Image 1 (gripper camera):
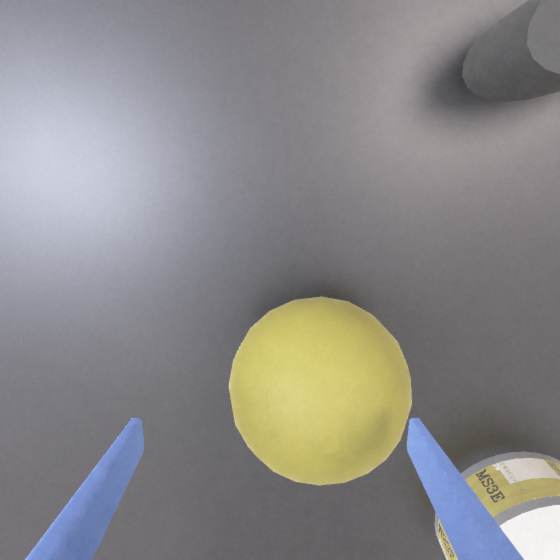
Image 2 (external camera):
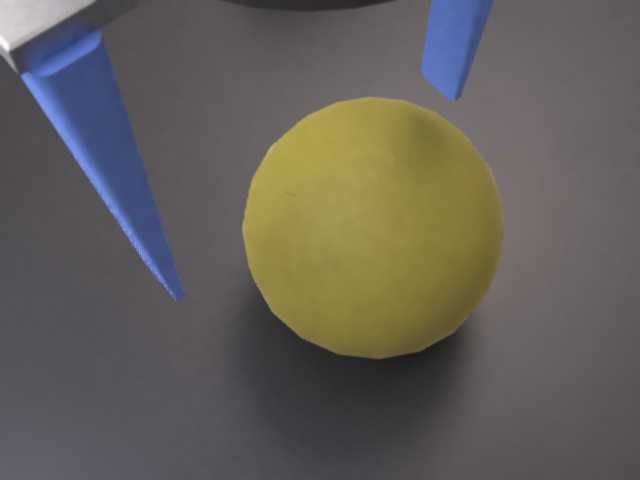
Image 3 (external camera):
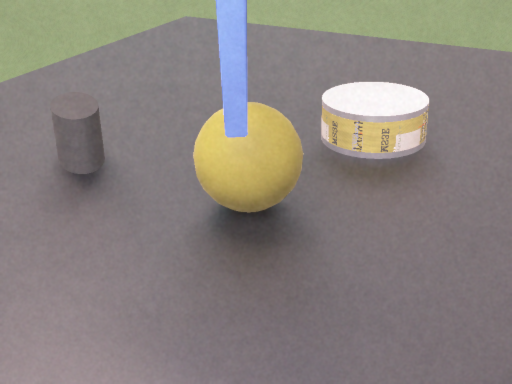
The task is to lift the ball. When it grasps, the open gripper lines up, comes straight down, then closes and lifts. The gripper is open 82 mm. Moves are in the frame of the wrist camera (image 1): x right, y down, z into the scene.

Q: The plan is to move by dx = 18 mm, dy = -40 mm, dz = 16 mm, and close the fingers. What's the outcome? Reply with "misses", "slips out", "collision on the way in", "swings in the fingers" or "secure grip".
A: misses

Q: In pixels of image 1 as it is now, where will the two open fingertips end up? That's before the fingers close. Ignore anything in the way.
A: [210, 299] and [444, 300]
